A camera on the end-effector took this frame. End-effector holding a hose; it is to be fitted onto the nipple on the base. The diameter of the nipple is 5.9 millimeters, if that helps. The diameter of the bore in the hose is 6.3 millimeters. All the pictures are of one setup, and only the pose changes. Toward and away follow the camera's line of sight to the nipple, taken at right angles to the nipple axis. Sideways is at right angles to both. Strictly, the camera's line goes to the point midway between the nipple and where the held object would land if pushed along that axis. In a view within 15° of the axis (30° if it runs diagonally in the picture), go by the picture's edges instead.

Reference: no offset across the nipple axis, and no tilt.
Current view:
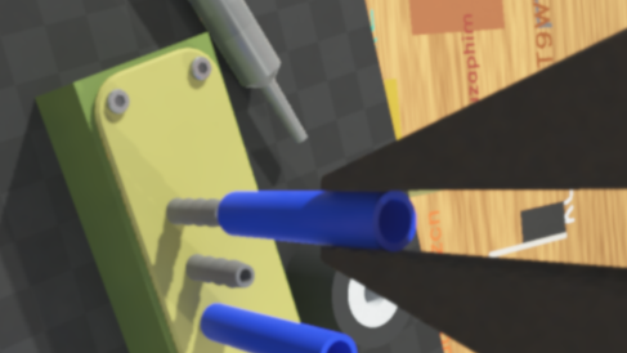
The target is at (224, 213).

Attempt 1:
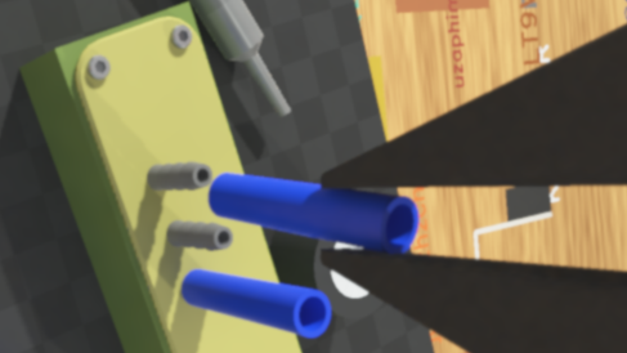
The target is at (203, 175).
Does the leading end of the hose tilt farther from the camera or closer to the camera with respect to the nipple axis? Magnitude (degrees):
6° closer
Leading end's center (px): (224, 195)
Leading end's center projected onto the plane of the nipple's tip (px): (203, 195)

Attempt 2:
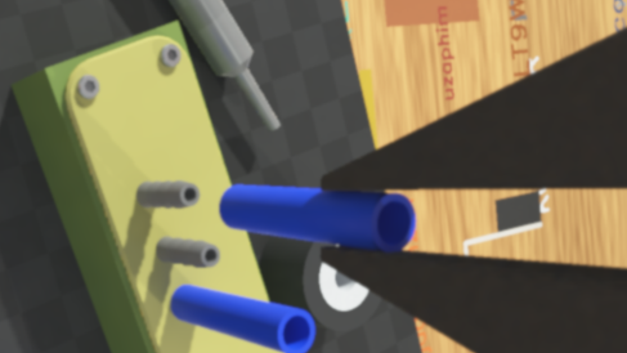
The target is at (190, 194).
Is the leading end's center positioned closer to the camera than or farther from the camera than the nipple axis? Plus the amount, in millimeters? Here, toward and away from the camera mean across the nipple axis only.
4 mm farther
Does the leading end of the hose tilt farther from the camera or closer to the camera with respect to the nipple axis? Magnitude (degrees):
1° farther
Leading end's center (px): (236, 207)
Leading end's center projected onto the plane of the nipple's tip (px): (208, 206)

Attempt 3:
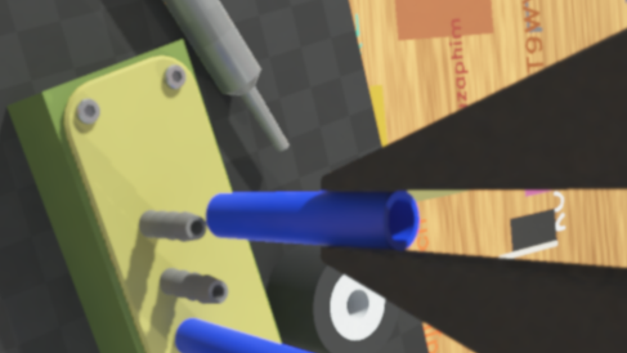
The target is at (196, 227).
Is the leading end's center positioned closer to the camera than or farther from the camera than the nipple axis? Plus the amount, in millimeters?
4 mm farther
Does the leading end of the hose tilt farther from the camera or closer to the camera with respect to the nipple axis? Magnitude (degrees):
7° closer
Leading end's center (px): (221, 215)
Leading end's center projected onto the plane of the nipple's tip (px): (215, 215)

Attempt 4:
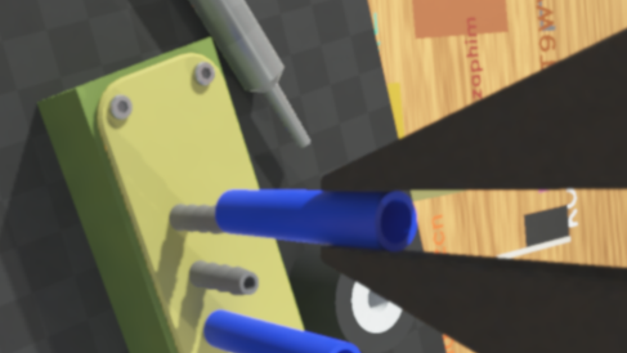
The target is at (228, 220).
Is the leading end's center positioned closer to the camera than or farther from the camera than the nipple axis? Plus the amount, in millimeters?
1 mm closer
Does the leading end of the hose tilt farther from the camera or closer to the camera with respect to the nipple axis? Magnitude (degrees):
1° closer
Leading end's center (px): (231, 211)
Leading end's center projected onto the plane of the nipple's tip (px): (226, 211)

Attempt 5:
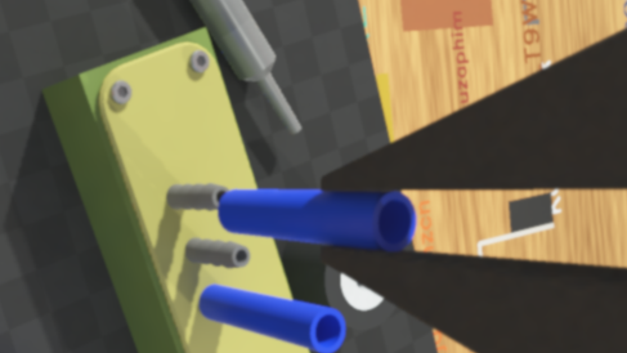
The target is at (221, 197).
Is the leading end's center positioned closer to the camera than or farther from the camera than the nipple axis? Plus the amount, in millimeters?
4 mm closer
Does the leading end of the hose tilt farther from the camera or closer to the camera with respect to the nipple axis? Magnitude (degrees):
0°
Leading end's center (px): (235, 211)
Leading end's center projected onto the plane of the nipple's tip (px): (204, 210)

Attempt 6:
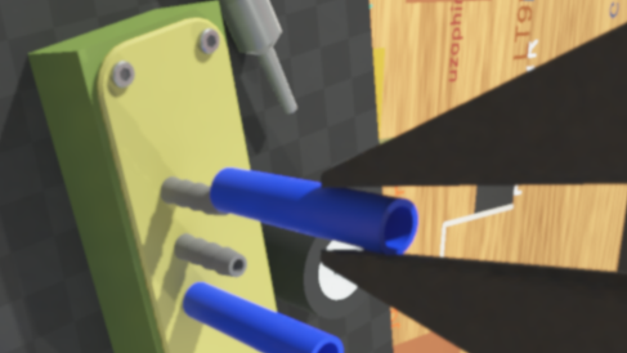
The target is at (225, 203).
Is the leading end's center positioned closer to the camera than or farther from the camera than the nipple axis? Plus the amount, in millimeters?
1 mm closer
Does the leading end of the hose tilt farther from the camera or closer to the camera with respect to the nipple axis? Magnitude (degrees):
0°
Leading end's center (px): (226, 189)
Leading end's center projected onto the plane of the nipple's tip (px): (225, 189)

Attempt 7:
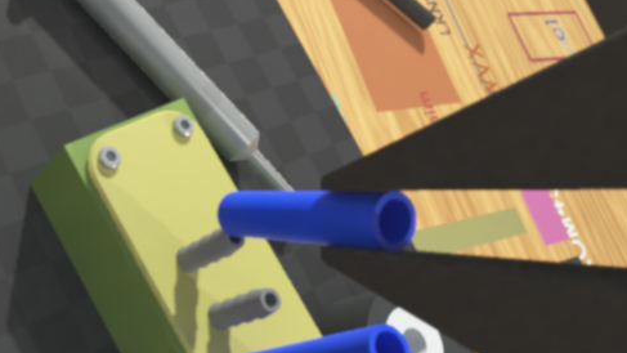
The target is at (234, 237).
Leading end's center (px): (234, 213)
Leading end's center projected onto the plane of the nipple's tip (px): (229, 216)
